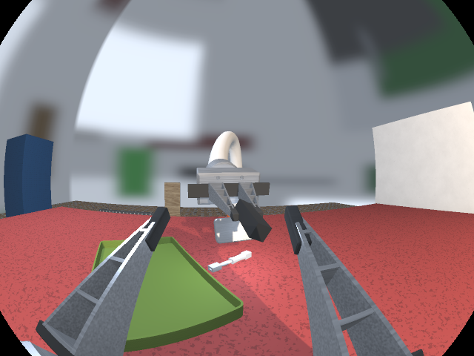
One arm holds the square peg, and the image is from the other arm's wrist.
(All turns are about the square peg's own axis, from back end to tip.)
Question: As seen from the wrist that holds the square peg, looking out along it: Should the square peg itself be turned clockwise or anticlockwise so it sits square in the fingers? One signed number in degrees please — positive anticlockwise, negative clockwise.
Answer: -27
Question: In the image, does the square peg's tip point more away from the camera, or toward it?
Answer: toward
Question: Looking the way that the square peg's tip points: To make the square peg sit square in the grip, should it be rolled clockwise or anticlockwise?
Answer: clockwise
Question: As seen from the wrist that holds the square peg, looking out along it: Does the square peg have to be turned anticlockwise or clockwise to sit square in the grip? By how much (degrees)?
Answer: clockwise, 27°
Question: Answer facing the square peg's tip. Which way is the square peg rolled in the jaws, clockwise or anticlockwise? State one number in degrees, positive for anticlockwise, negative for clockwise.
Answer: -27
